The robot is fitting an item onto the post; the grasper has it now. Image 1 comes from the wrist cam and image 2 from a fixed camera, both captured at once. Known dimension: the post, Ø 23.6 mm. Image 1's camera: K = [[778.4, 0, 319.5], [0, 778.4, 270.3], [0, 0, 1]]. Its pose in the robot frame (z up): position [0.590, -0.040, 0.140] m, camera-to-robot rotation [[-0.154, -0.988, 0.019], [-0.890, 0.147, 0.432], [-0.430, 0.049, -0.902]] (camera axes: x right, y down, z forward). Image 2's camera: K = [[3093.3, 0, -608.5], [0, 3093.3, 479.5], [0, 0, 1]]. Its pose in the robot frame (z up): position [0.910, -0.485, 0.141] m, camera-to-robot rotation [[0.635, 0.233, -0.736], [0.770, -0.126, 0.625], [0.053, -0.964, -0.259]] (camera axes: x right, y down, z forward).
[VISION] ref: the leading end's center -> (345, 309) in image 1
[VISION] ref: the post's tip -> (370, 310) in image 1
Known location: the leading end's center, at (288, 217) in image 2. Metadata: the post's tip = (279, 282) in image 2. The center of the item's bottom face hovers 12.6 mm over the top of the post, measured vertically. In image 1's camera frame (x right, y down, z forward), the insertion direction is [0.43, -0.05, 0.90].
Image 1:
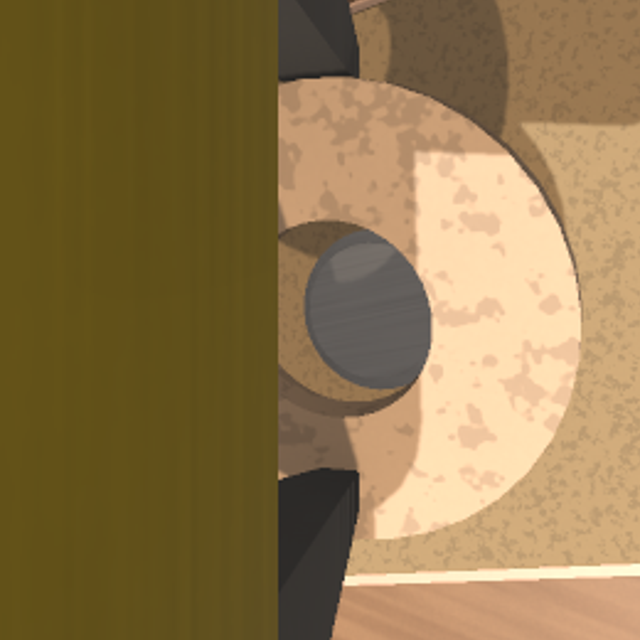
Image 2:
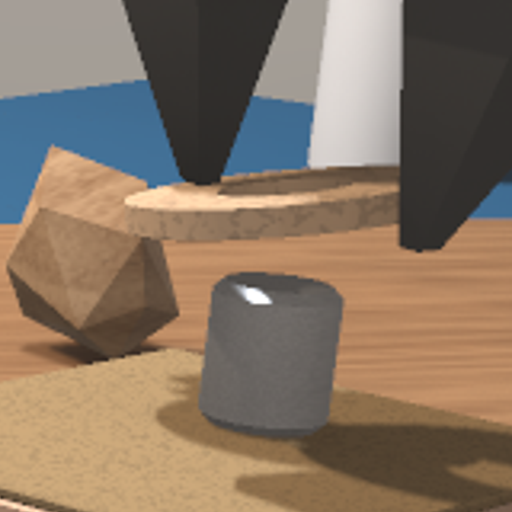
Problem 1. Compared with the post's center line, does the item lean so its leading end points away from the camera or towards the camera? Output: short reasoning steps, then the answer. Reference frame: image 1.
Leading end at (345, 309)
10 mm back along its center line: (319, 331)
If it were straight, that would be at (310, 317)
The difference has a component of 4.4 px towards the camera
At about 7.64 px/mm, that's 4.4 / 7.64 = 0.6 mm
Its back end leans asin(0.6 / 10) = 3° that way, so its leading end points away from the camera
Final answer: Away

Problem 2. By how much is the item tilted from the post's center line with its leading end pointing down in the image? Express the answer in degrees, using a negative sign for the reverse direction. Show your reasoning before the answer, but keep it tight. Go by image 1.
Leading end at (345, 309)
10 mm back along its center line: (319, 331)
If it were straight, that would be at (310, 317)
The difference has a component of 15.1 px down in the image
At about 8.57 px/mm, that's 15.1 / 8.57 = 1.8 mm
Its back end leans asin(1.8 / 10) = 10° that way, so its leading end points up in the image
Final answer: -10

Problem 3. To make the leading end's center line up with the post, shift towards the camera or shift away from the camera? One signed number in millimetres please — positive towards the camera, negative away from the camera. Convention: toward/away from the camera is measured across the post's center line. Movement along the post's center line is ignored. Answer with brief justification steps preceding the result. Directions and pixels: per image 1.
Image 1: leading end at (345, 309), post at (370, 310)
Image 2: leading end at (288, 217), post at (279, 282)
Let g be the gap along the axis, d the offset away from image 1's camera, and s the offset downward in image 1
s ≈ -1.0 mm
In image 1 it looks 3.1 mm out along the axis: 0.38 g + 0.92 d + 0.01 s = 3.1
In image 2 it looks 12.1 mm out along the axis: 0.98 g + 0.15 d + 0.08 s = 12.1
Solving: g = 12.7 mm, d = -1.9 mm
Final answer: -1.9

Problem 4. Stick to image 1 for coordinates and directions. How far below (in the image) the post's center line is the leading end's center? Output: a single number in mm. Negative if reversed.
-1.0

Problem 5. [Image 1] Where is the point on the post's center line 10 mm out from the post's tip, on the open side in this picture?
(342, 318)

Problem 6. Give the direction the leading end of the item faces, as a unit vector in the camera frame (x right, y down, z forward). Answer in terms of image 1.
[0.33, -0.21, 0.92]

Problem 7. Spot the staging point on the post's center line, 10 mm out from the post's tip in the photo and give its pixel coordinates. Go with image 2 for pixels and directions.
(286, 229)

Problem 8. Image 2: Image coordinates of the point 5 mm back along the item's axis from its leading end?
(286, 190)

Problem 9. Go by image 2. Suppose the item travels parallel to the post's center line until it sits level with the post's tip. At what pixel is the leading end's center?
(279, 284)

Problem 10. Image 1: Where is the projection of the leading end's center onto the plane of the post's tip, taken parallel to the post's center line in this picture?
(380, 301)
